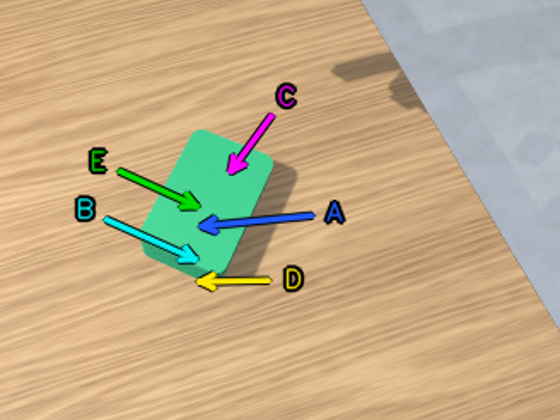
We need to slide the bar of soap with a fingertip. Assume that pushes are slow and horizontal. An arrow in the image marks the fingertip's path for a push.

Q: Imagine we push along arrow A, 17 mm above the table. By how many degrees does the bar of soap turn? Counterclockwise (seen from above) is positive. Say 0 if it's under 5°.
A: -30
